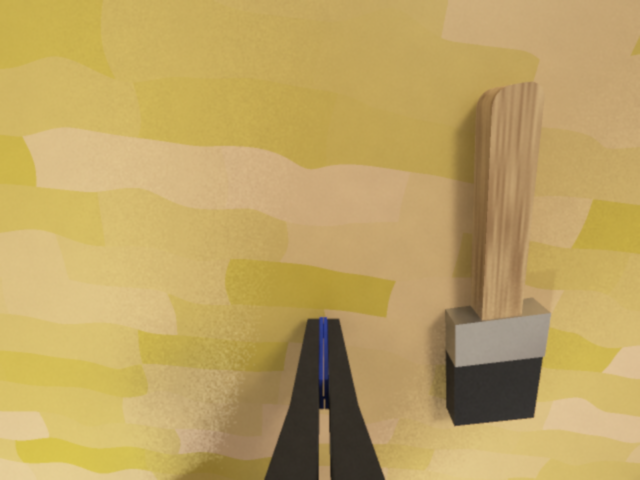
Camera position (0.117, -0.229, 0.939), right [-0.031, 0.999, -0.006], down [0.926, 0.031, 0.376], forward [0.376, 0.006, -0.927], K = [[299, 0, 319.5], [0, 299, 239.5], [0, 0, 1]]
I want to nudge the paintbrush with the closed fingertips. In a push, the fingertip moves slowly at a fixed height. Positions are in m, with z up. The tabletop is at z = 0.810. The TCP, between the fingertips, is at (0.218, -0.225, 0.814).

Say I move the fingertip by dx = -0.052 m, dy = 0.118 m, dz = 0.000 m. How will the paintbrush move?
It slides, and turns clockwise by about 35° (seen from above).

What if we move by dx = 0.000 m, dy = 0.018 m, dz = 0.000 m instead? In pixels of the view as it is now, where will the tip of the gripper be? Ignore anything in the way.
(358, 331)
